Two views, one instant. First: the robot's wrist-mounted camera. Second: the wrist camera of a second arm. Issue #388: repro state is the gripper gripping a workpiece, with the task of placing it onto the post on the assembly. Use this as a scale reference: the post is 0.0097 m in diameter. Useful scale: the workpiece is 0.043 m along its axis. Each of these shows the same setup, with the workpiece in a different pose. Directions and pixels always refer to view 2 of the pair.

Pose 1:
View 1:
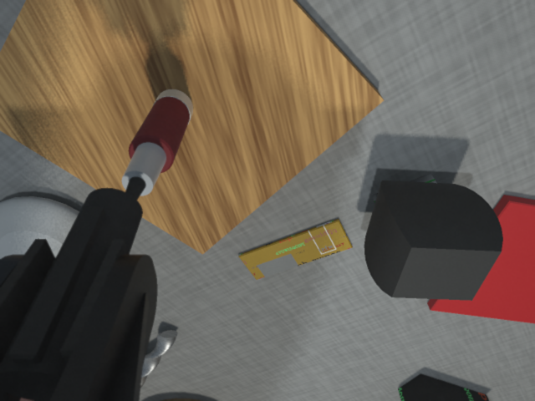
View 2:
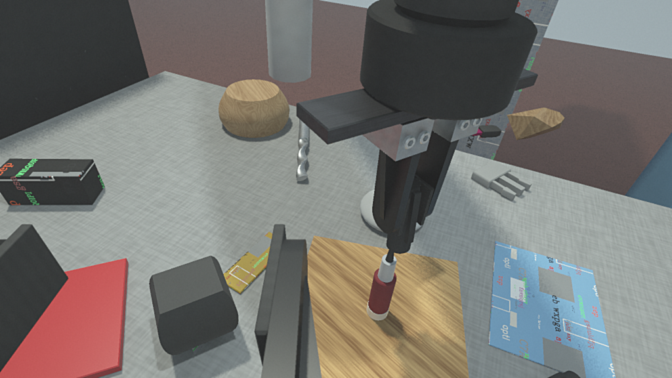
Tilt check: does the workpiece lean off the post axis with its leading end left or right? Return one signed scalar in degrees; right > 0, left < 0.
5
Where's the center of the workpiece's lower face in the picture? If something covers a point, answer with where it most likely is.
[398, 245]
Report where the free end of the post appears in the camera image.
[392, 248]
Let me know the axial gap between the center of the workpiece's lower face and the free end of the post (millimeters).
5.0 mm

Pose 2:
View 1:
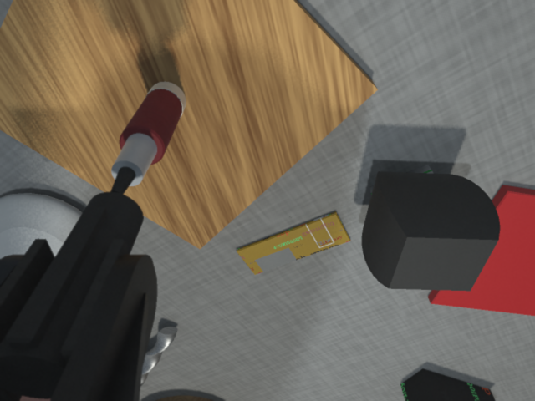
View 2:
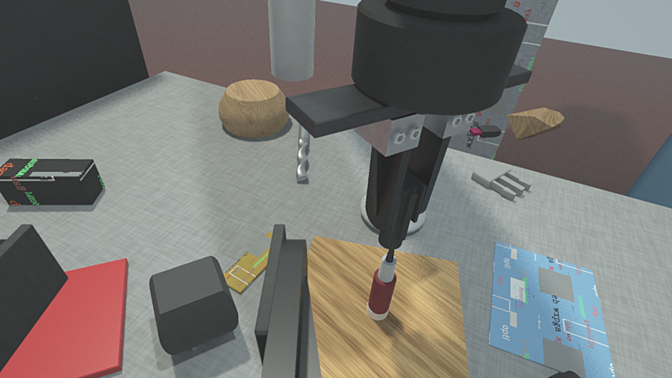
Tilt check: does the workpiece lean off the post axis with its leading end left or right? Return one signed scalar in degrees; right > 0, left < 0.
0
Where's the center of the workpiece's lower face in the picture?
[390, 241]
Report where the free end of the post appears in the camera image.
[392, 248]
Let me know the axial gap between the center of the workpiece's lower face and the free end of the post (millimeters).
6.0 mm
